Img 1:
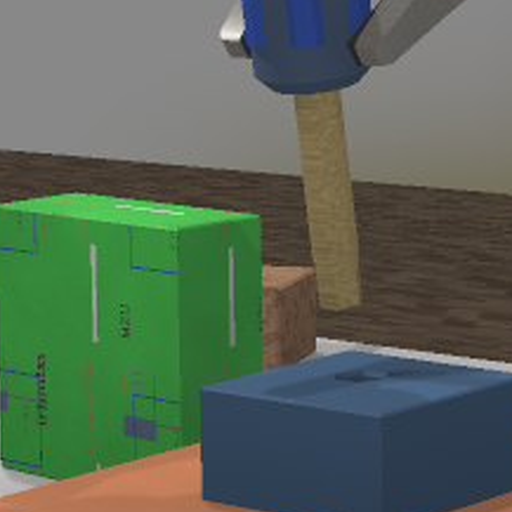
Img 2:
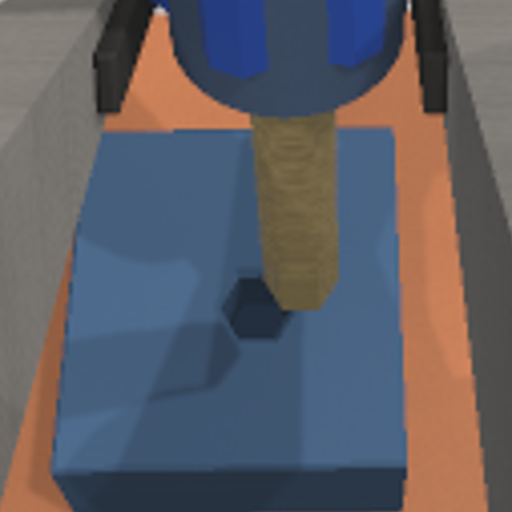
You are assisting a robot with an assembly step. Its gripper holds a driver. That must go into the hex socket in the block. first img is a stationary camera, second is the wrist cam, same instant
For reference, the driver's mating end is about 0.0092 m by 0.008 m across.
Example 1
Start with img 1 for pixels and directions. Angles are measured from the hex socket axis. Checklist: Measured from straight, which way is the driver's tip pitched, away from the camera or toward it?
The tip is pitched 8° away from the camera.
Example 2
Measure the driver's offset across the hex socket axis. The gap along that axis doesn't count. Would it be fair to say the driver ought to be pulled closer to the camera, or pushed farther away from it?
pulled
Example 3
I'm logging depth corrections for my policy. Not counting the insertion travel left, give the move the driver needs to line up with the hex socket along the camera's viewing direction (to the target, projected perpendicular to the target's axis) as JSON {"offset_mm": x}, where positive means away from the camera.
{"offset_mm": -6}
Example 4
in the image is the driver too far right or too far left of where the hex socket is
too far left
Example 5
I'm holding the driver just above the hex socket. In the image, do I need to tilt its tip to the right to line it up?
No
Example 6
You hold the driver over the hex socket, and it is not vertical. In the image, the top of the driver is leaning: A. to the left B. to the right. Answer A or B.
A
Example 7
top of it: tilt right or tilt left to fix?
right
